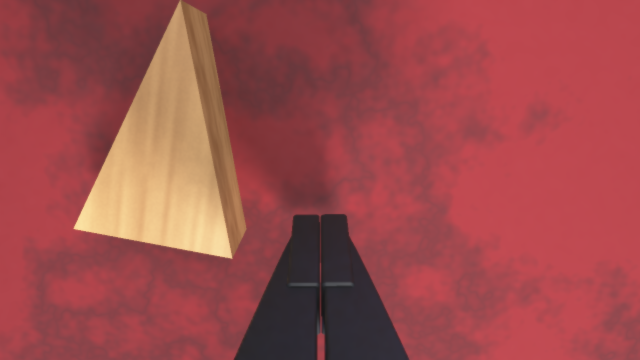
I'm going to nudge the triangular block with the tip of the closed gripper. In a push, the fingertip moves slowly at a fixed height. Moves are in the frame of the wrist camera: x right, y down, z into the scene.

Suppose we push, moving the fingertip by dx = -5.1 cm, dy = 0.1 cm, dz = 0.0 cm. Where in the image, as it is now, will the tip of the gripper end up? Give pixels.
[154, 242]

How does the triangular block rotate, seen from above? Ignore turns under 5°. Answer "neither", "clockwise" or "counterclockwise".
clockwise

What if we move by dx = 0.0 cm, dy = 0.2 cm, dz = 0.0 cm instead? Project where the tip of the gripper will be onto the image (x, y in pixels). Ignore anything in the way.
[320, 245]

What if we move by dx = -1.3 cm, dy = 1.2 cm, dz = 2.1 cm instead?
[284, 262]

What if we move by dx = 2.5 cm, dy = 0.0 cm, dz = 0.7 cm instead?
[397, 234]
